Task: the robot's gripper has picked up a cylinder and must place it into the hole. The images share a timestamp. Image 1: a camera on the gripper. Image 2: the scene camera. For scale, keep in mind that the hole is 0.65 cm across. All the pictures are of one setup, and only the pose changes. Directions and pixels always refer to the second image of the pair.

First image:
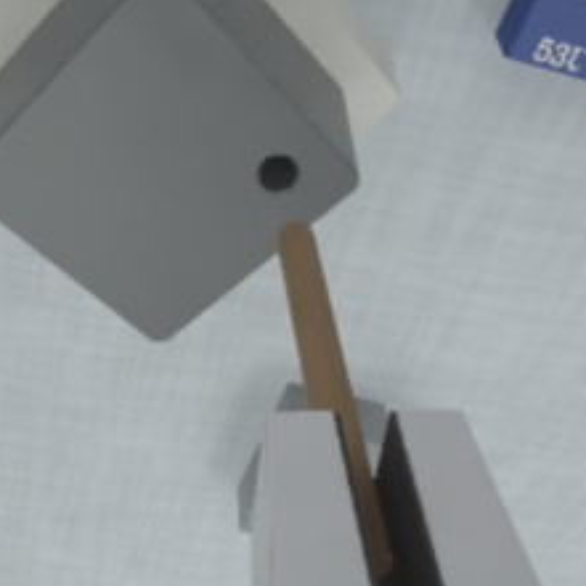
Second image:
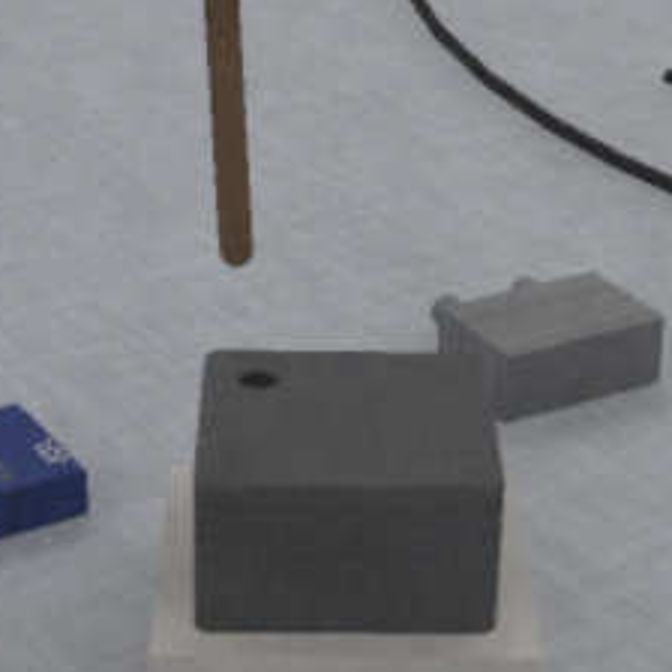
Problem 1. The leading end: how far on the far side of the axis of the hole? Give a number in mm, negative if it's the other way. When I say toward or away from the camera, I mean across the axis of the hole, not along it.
-3

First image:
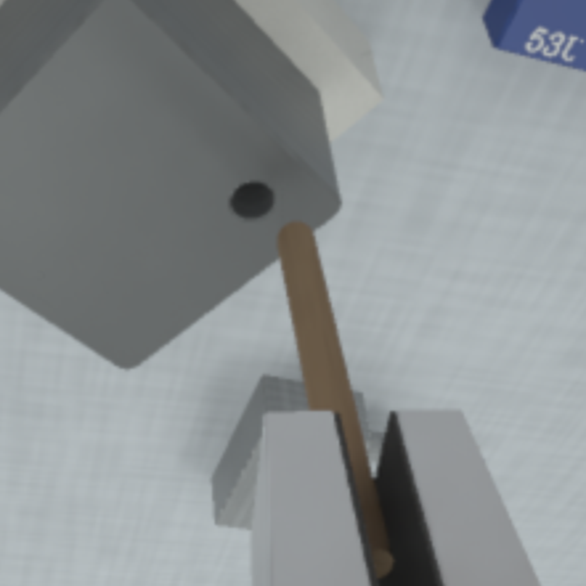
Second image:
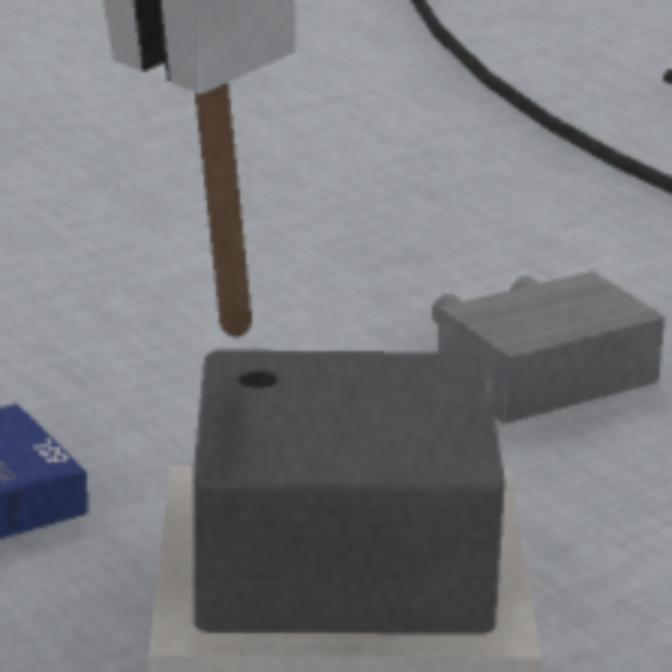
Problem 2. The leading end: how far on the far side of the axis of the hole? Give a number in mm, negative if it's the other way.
4

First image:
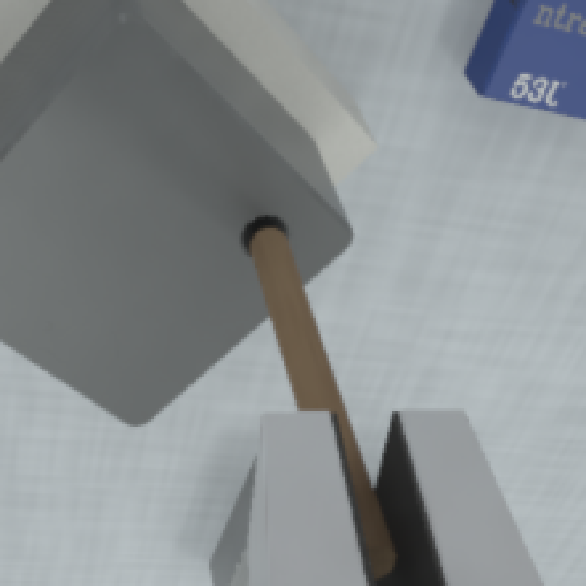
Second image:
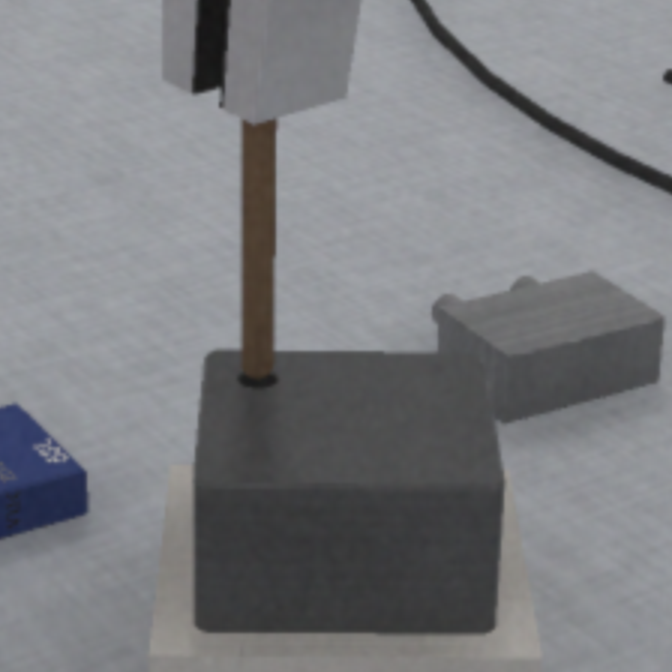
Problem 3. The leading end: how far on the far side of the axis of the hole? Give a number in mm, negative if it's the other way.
0

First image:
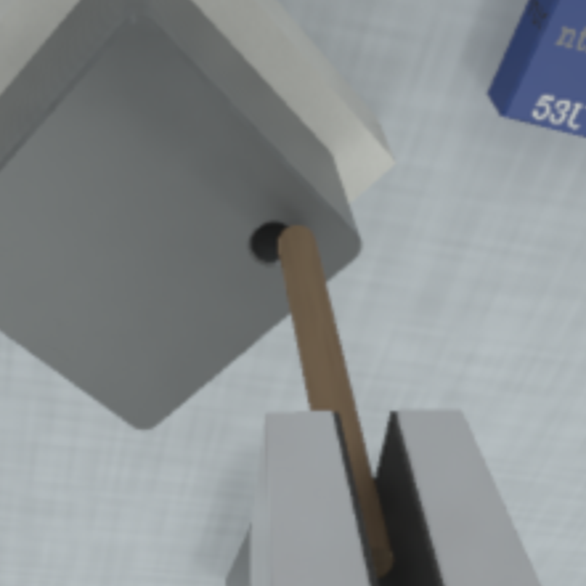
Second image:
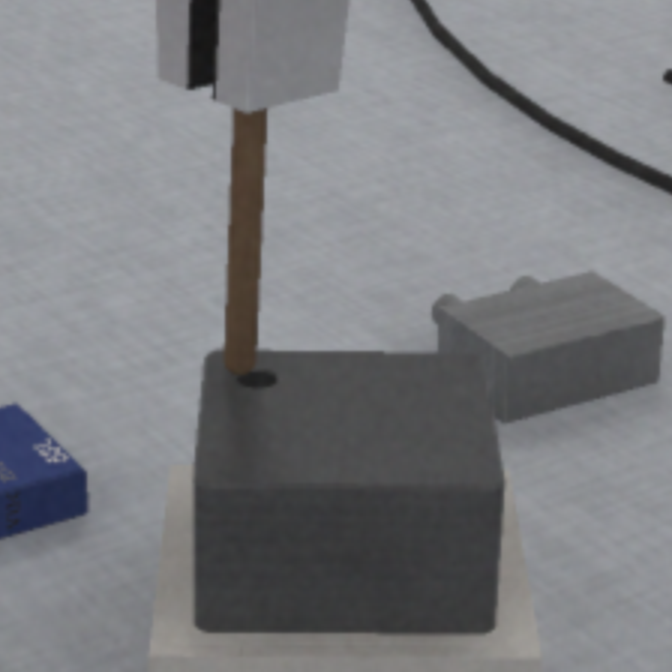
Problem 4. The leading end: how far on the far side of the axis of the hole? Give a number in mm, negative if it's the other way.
1
